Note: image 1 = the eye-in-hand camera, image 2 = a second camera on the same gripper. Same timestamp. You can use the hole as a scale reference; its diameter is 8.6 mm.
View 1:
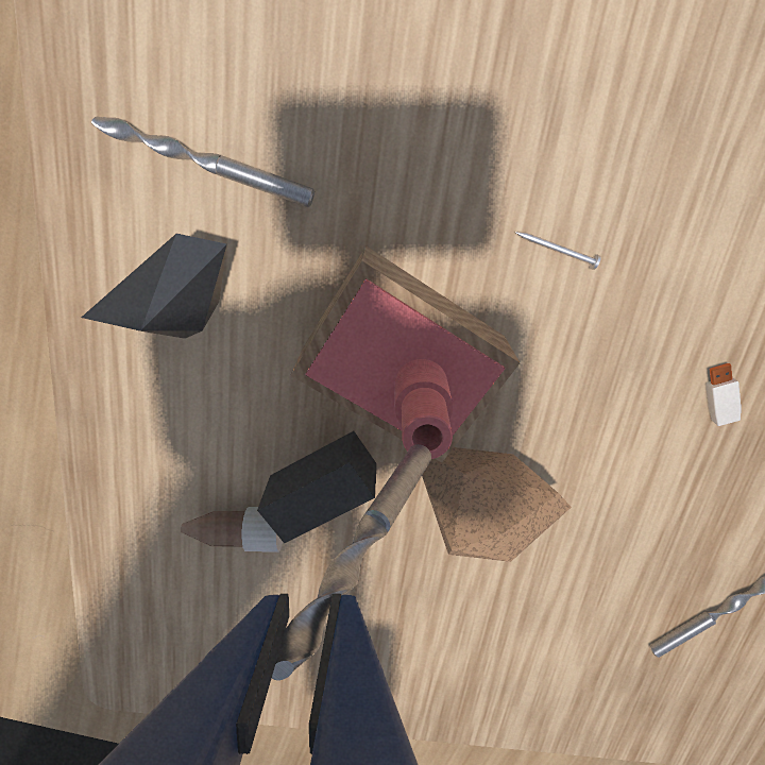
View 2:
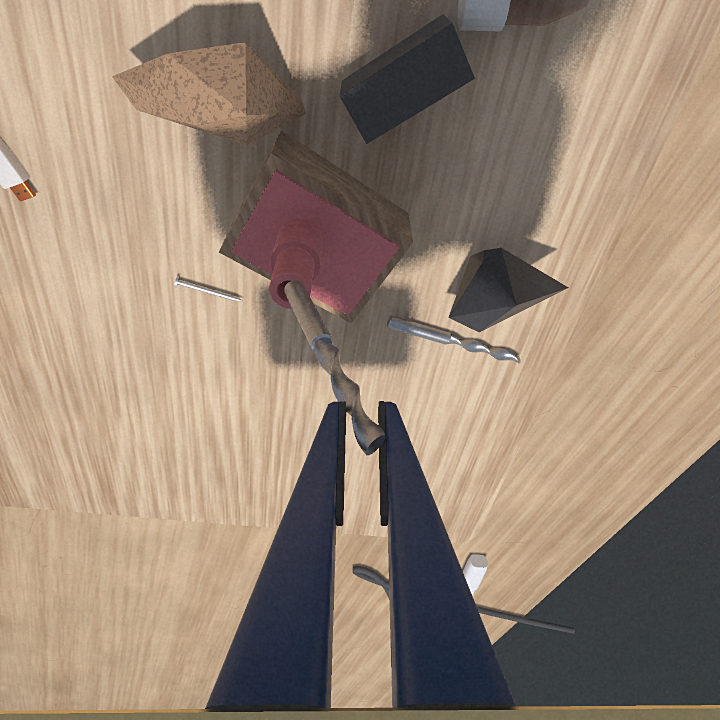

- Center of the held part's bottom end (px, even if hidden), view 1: (420, 454)
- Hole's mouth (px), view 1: (427, 438)
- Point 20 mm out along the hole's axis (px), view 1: (431, 476)
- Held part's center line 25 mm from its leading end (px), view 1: (389, 502)
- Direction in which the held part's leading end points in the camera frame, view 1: [0.34, -0.37, 0.86]
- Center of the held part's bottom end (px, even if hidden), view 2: (293, 288)
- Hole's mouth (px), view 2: (289, 291)
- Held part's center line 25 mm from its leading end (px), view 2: (314, 327)
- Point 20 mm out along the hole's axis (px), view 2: (282, 324)
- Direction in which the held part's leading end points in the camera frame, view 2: [-0.35, -0.58, 0.73]
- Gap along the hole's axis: 3.2 mm
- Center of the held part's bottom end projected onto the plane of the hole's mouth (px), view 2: (294, 283)
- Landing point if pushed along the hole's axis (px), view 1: (420, 448)
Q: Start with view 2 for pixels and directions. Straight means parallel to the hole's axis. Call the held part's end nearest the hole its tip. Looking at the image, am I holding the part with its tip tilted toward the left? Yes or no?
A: Yes
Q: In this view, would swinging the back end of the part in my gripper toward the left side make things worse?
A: No
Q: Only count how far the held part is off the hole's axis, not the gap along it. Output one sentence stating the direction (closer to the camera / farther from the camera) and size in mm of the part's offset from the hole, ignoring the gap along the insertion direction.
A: The part is 3.7 mm closer to the camera.
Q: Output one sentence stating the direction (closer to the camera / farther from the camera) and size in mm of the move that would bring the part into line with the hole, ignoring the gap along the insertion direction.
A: Move it 3.7 mm farther from the camera.
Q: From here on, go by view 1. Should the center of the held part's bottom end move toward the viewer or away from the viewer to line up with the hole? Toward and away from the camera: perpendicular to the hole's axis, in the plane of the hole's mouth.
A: Toward
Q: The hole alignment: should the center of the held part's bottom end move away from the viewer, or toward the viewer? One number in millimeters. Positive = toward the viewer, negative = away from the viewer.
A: 3.0
